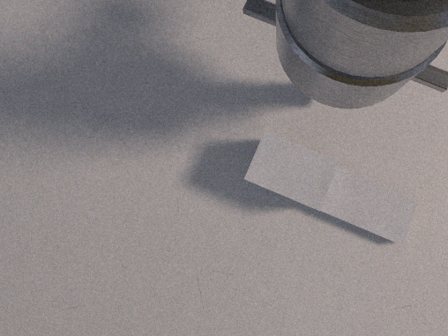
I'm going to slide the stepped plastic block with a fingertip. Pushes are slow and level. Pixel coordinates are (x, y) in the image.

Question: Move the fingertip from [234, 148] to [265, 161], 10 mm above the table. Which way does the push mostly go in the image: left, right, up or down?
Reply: right

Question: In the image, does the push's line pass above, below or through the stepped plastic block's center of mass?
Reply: Through it

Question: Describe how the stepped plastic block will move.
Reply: It slides along with almost no turn.
